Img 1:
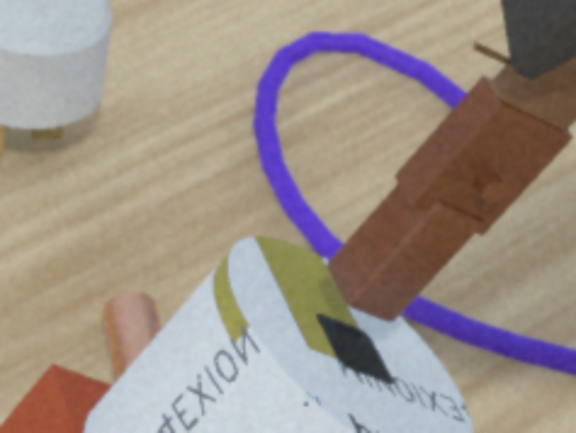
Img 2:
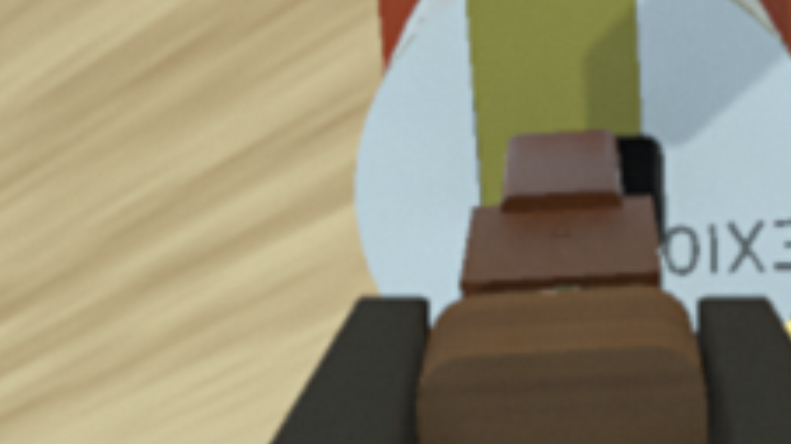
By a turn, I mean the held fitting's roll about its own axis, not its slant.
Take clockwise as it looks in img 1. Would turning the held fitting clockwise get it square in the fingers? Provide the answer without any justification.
yes
